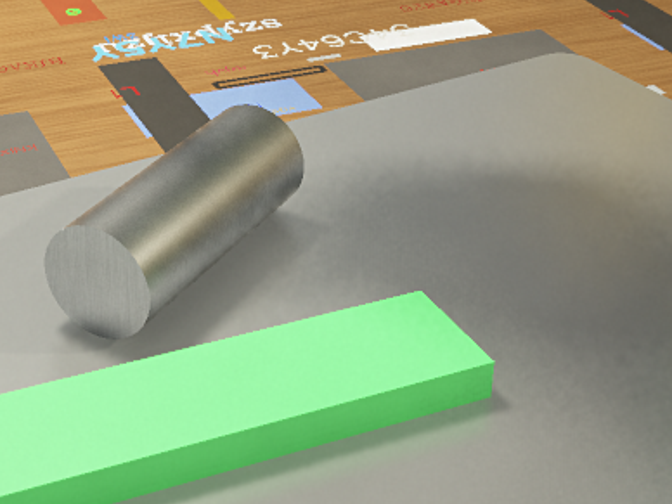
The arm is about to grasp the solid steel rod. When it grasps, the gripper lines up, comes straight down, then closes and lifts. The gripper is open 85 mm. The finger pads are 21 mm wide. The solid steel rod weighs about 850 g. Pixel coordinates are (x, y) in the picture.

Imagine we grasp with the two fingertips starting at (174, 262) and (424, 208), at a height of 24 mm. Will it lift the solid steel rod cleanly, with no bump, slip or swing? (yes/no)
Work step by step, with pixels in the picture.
Way in: a finger hits the solid steel rod at (137, 215).
Answer: no
